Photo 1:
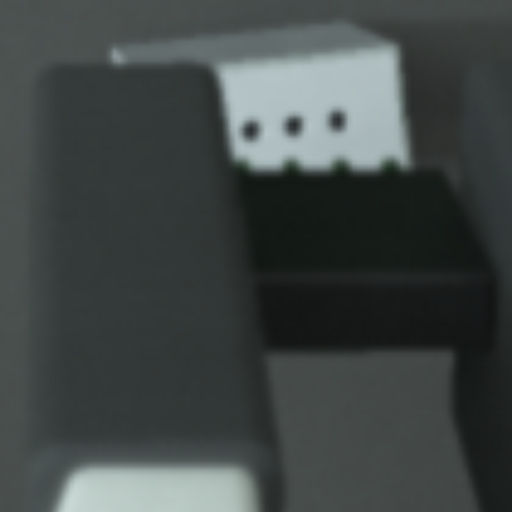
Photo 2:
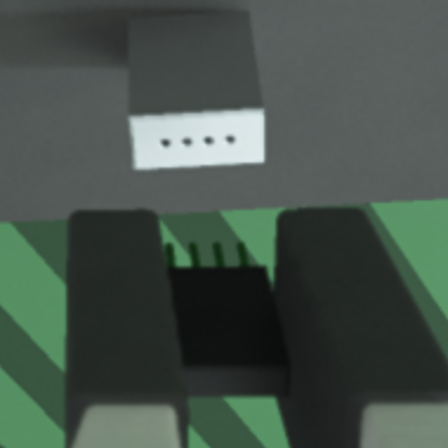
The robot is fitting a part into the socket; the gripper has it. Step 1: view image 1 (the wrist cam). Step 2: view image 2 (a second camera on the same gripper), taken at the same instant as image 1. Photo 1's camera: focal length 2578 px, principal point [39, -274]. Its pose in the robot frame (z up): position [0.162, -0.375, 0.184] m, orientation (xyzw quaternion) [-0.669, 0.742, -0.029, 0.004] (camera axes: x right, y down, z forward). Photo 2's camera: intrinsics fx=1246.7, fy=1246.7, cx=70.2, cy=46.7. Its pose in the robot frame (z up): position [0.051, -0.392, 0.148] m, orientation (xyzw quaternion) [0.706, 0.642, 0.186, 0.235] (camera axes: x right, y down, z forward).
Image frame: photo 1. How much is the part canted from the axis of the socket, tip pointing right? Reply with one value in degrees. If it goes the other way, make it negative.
2
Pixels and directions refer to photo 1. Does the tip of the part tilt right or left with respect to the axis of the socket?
Right
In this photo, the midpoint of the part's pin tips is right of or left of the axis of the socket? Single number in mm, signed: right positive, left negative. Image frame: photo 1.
0.0
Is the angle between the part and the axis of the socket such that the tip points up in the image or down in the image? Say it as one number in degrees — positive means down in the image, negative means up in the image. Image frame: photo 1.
-10
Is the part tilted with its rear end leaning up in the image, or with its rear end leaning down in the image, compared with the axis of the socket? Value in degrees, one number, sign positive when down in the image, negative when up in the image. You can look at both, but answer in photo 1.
10
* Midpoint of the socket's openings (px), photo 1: [274, 128]
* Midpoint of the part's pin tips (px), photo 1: [316, 167]
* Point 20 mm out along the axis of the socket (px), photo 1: [323, 171]
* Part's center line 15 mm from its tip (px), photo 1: [349, 262]
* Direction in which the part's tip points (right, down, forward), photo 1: [0.01, -0.12, 0.99]
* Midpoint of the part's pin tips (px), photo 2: [205, 245]
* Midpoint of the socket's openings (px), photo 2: [197, 141]
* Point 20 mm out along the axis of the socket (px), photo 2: [205, 262]
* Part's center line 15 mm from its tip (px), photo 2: [220, 335]
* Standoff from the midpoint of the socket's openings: 17.6 mm
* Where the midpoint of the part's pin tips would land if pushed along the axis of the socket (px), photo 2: [197, 141]
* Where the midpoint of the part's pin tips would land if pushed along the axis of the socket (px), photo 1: [274, 130]
